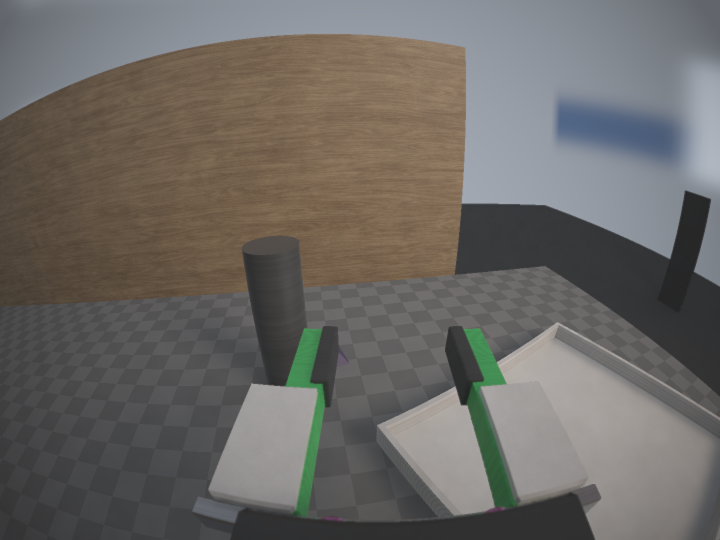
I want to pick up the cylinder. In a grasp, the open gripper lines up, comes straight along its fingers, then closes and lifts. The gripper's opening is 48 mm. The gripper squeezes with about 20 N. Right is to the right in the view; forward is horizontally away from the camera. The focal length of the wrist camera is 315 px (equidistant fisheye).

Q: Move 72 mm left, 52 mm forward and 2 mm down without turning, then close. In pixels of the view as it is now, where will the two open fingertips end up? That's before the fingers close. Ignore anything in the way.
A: [230, 289] and [303, 291]

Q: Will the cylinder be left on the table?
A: Yes

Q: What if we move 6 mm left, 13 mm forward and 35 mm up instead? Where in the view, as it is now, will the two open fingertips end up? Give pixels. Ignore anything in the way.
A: [323, 254] and [435, 254]

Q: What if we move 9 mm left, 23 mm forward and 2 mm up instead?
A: [322, 309] and [418, 309]
